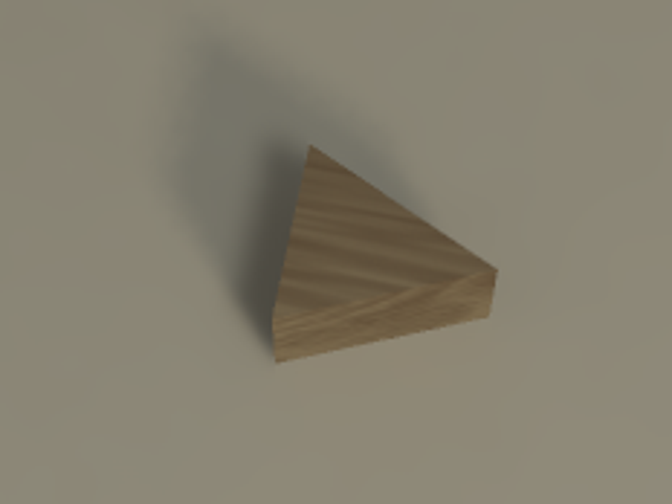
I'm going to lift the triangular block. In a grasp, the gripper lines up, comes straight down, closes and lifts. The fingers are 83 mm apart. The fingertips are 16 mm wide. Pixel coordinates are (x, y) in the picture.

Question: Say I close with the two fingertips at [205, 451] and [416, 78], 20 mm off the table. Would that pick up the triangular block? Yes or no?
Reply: Yes
